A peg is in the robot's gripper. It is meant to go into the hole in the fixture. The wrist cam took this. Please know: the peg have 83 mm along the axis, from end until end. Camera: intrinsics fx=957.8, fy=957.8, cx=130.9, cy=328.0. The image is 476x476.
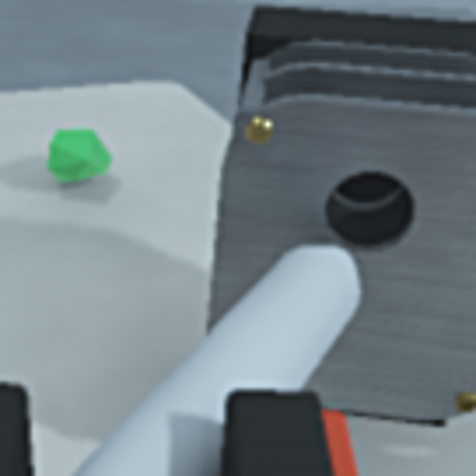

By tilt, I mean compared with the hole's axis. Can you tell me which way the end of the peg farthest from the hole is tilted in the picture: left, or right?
Left
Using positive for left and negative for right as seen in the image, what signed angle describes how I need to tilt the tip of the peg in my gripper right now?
16°
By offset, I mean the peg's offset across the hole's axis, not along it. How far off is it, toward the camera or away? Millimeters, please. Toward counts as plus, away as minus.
-5.8 mm
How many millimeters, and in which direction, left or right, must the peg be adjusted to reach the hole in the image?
6.1 mm, right
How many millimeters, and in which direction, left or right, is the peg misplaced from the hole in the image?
6.1 mm, left
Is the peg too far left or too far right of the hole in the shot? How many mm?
Left, 6.1 mm
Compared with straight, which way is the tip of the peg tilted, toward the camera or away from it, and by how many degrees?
Away from the camera, 7°
